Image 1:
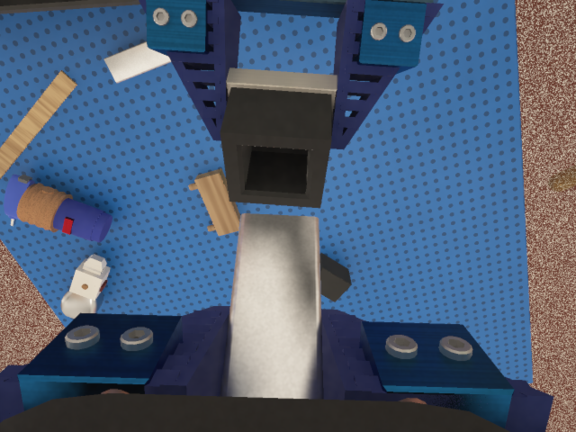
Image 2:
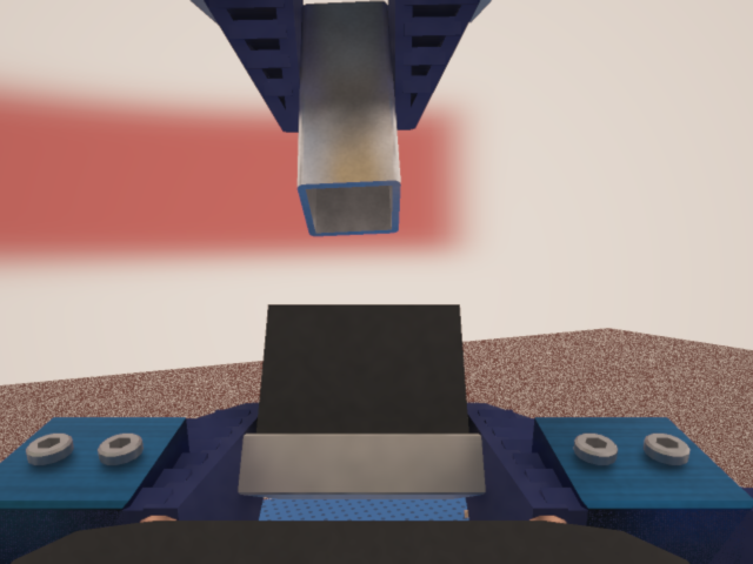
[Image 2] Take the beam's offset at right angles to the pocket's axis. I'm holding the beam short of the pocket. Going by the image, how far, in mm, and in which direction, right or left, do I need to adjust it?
3 mm, right
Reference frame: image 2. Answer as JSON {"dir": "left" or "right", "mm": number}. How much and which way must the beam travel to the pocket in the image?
{"dir": "right", "mm": 3}
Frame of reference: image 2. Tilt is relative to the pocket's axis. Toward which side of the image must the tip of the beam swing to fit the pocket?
Left
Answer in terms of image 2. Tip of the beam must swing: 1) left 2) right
1
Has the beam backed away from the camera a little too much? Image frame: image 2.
No
